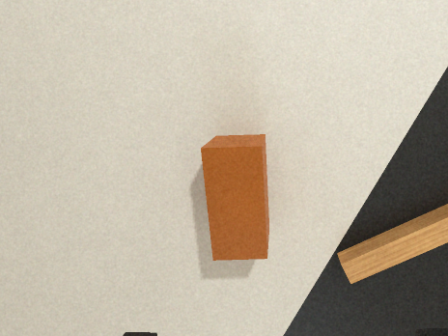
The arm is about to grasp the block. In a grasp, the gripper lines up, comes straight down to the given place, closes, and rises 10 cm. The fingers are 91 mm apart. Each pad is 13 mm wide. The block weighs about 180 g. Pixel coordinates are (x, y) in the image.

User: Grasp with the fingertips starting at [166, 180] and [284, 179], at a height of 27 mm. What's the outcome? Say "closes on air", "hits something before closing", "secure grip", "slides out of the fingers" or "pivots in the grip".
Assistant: secure grip
